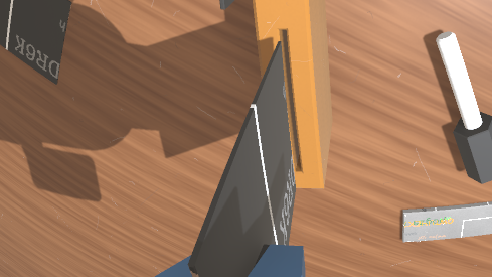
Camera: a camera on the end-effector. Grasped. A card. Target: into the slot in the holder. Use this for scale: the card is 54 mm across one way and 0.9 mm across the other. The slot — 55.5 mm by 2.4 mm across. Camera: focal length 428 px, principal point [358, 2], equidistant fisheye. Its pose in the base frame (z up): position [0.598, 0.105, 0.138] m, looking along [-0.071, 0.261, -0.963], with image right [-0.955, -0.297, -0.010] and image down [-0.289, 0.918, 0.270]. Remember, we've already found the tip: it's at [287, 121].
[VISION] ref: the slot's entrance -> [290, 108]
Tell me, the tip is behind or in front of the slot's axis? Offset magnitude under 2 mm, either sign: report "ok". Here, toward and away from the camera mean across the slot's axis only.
ok

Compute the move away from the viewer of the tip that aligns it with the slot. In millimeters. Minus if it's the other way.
0.1

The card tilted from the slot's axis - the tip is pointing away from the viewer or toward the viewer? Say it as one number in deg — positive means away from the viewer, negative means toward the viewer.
3

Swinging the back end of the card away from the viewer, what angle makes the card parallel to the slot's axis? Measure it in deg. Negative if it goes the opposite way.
3

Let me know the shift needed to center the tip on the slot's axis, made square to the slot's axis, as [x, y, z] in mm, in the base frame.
[0.3, 0.1, 0.0]

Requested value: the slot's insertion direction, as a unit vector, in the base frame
[0.00, 0.00, -1.00]

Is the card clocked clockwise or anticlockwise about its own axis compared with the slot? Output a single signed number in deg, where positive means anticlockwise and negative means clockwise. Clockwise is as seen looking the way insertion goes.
0

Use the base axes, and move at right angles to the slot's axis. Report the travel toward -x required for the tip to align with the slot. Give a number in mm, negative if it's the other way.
-0.3

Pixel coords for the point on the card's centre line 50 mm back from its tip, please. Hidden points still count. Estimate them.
[263, 229]

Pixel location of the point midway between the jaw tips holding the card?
[260, 254]

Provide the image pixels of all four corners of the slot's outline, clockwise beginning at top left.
[278, 30], [286, 30], [301, 172], [295, 172]

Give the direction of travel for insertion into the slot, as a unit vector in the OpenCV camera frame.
[0.01, -0.27, 0.96]

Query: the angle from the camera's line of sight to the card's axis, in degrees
30 degrees

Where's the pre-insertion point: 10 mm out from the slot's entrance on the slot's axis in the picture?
[285, 123]

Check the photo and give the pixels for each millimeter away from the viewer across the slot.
2.5

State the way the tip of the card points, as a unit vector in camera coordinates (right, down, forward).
[-0.04, -0.23, 0.97]

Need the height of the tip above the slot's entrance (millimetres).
8.6 mm

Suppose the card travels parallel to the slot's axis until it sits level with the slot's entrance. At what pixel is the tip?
[291, 108]

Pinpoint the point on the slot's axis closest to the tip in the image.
[286, 121]
